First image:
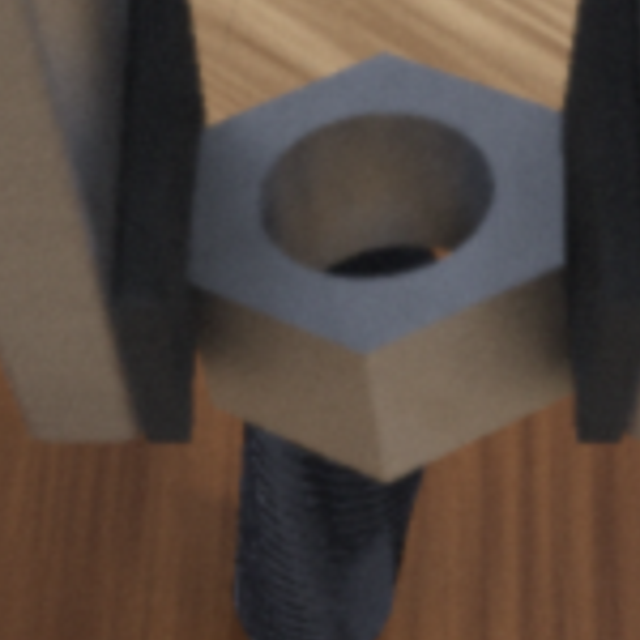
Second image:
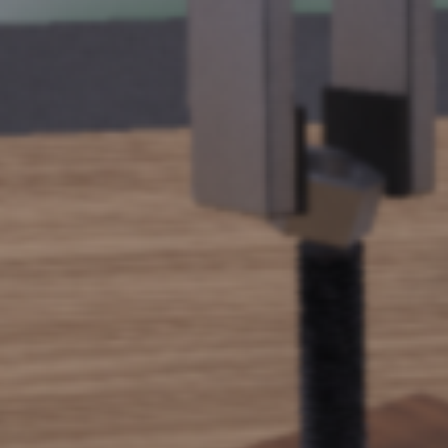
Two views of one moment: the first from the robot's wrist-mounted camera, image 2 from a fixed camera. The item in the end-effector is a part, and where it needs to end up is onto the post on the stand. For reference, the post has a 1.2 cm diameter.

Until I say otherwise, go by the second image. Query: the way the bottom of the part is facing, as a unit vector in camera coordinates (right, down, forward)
[-0.29, 0.92, 0.27]

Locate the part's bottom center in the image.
(306,221)

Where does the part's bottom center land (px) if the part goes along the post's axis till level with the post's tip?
(307,240)

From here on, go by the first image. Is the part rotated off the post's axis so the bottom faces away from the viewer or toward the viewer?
Toward

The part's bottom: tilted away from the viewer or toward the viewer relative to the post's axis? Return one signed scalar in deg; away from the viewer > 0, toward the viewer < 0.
-11

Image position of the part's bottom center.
(395,325)

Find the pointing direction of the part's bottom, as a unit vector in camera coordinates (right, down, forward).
[0.10, 0.71, 0.70]

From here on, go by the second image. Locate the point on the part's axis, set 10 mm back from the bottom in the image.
(323,165)

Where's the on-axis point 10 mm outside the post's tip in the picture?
(329,185)

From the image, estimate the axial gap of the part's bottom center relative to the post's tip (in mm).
3.4 mm

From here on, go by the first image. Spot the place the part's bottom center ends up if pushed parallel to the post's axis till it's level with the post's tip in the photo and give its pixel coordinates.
(390,355)

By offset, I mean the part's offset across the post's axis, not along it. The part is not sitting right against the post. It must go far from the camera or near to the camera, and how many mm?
Far from the camera, by 3.3 mm.

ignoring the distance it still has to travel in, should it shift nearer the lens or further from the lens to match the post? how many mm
further from the lens, 3.3 mm

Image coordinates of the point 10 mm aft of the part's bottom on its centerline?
(376,195)

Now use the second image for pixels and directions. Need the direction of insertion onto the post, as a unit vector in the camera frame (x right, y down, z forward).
[-0.01, 0.96, 0.27]

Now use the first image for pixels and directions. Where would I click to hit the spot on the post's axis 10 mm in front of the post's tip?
(371,203)

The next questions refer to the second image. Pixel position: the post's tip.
(330,243)

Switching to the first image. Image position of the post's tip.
(356,299)
